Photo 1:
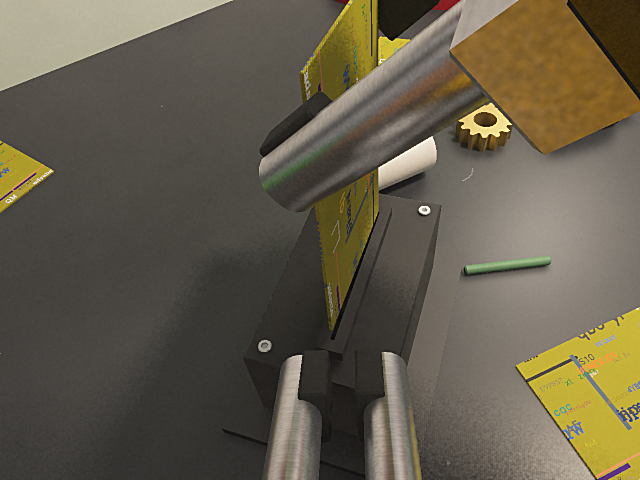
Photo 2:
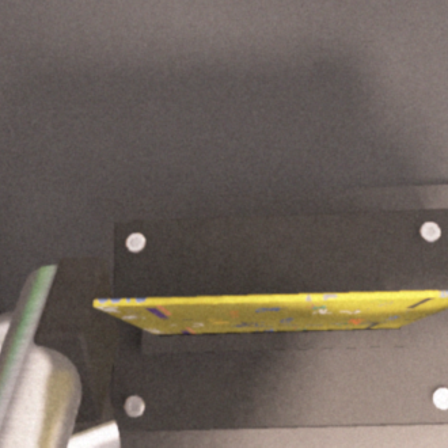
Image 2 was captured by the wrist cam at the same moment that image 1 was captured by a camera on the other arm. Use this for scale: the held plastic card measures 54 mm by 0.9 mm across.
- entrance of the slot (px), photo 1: [356, 270]
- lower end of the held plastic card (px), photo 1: [356, 265]
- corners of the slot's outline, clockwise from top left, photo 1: [375, 213], [378, 214], [335, 337], [330, 336]
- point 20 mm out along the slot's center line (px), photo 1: [355, 233]
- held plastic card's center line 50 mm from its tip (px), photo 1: [350, 143]
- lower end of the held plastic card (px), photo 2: [276, 328]
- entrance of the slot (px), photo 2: [278, 329]
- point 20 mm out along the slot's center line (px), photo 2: [272, 327]
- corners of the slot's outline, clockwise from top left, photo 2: [162, 329], [395, 322], [395, 329], [162, 335]
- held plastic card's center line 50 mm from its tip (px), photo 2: [282, 314]
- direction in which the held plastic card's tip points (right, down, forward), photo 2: [0.00, 0.32, 0.95]
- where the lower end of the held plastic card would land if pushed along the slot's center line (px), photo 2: [277, 329]
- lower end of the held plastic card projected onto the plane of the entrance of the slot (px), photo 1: [356, 270]
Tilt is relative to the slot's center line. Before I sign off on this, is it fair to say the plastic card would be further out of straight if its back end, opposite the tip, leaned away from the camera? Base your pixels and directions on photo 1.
Yes
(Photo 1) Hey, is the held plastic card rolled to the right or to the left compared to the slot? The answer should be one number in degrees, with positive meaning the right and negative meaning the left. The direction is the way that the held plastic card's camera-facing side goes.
0
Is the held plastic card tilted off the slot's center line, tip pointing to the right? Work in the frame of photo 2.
no
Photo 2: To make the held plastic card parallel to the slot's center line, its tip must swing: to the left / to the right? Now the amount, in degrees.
right, 5 degrees
